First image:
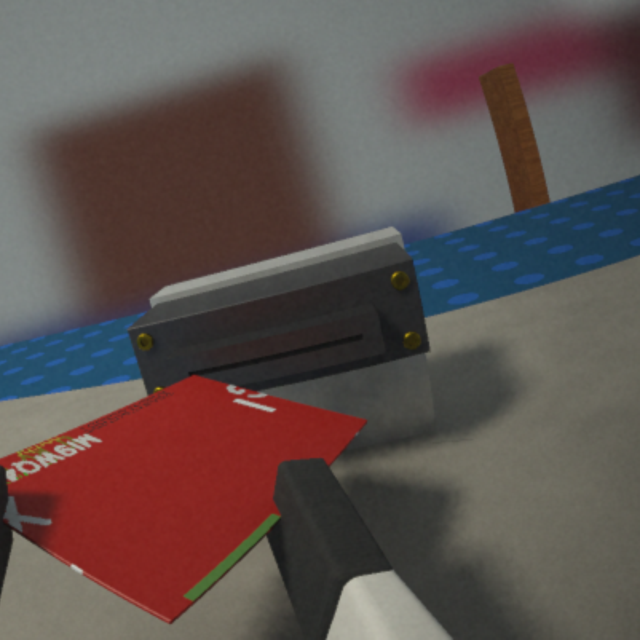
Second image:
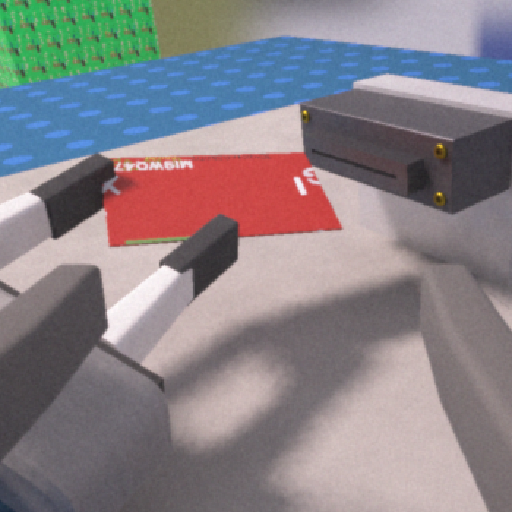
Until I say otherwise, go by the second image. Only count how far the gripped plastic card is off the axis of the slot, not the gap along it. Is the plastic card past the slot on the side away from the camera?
Yes
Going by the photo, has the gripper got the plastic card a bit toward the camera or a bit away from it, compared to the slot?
A bit away from the camera, 2 mm.
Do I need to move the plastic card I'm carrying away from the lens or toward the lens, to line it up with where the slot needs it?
I need to move it toward the lens.
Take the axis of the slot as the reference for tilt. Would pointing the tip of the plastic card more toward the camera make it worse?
Yes
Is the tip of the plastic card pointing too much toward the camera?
Yes
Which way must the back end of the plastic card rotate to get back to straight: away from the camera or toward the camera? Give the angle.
Toward the camera, 14°
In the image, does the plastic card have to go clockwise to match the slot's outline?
No.
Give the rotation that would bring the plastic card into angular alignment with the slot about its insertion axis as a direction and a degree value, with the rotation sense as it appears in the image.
anticlockwise 19 deg
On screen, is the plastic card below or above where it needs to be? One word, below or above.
below
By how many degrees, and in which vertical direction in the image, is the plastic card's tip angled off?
15° down
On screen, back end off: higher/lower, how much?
Higher, 15°
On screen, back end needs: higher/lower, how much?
Lower, 15°
